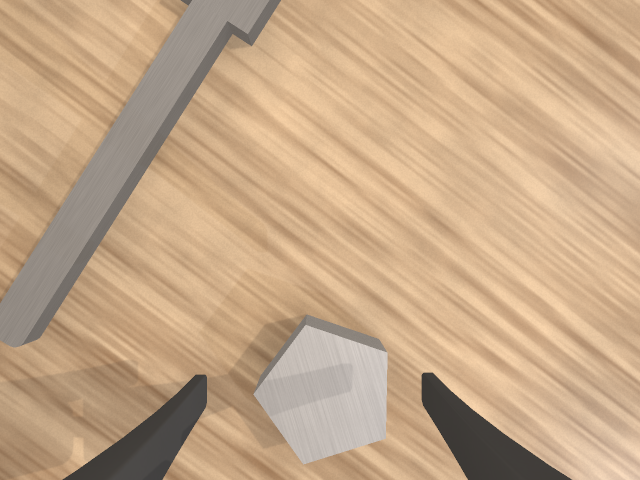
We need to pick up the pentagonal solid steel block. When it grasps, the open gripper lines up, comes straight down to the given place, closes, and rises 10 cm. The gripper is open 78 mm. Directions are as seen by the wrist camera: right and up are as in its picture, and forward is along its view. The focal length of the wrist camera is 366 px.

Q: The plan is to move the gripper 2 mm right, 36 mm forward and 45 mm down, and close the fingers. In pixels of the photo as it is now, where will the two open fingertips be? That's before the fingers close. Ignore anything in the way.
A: [235, 454] and [404, 452]

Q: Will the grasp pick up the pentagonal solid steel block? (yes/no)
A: no

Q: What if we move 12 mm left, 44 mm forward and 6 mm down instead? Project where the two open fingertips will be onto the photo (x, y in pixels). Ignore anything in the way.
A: [209, 365] and [371, 364]

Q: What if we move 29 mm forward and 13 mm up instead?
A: [227, 334] and [403, 333]
